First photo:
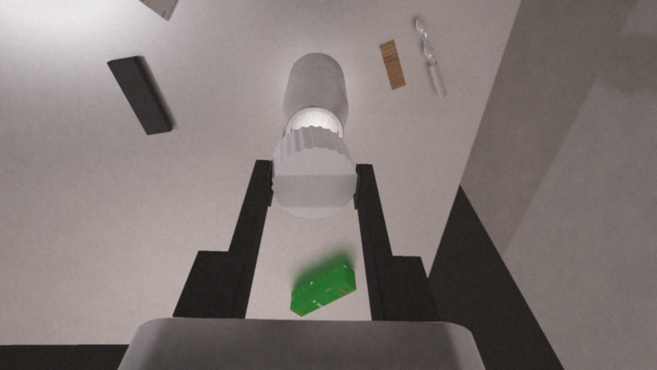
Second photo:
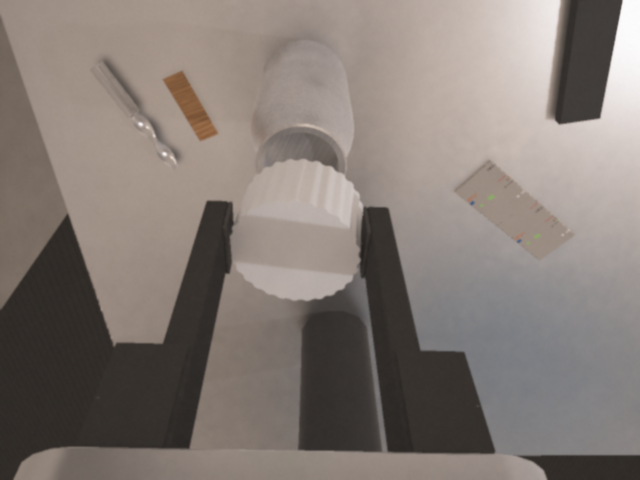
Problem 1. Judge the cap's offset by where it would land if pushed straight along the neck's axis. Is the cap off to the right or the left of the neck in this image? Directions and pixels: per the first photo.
The left
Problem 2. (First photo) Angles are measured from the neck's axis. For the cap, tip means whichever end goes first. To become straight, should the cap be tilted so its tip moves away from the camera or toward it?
It should be tilted so its tip moves toward the camera.
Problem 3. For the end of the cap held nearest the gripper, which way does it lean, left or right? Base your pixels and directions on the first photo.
right
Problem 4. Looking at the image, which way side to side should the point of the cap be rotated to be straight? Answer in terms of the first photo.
Right
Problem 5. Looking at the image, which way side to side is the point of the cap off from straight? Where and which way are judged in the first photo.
Left
